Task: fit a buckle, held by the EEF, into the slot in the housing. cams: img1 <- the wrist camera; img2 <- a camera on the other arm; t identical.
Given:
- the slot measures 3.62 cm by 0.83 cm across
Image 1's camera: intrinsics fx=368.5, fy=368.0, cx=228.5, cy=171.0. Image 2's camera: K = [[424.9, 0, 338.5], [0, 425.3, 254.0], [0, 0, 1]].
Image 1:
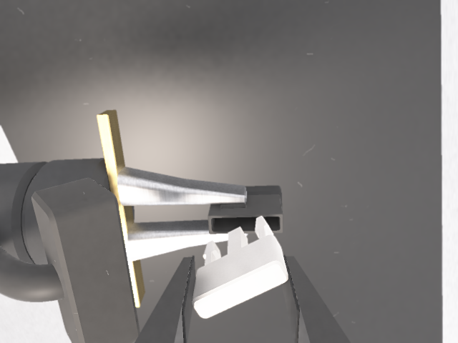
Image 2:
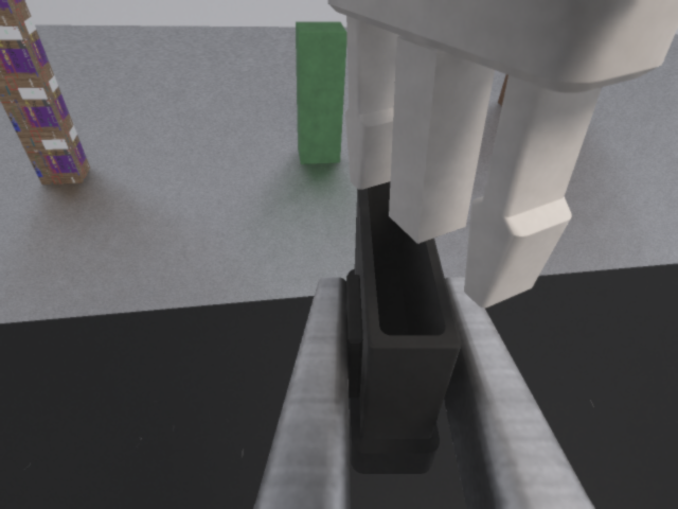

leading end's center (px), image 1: (237, 235)
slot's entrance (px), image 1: (245, 224)
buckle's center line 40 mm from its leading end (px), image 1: (239, 281)
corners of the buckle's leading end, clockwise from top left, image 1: (206, 242), (262, 215), (268, 227), (214, 254)
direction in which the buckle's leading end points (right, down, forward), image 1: [0.01, -0.30, 0.95]
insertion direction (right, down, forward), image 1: [0.05, -0.34, 0.94]
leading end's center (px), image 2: (426, 224)
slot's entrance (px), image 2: (398, 240)
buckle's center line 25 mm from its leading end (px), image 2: (449, 20)
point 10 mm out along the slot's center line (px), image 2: (405, 185)
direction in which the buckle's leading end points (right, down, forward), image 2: [0.04, 0.77, 0.64]
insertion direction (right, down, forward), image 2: [0.00, 0.74, 0.67]
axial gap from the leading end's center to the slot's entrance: 6.4 mm
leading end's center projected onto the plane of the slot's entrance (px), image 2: (420, 258)
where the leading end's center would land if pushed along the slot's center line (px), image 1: (238, 229)

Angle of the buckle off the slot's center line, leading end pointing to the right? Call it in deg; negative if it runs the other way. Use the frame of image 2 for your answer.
+3

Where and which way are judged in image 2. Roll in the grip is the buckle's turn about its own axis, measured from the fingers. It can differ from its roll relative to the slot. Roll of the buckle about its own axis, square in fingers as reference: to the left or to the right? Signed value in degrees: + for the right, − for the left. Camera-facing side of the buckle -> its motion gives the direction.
+28

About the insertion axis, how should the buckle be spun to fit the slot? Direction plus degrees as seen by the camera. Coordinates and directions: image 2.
CW 26°

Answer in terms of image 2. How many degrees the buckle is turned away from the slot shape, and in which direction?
26° counterclockwise

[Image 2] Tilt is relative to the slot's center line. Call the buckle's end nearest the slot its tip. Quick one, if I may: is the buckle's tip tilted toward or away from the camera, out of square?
Toward

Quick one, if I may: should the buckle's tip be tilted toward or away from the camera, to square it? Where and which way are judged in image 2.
Away

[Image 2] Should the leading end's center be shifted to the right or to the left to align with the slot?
left

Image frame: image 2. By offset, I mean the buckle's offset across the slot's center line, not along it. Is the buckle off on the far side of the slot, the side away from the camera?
No

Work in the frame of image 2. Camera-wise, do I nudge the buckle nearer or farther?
farther

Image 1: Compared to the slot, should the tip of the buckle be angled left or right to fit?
Right.

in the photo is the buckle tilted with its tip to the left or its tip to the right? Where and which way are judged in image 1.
left
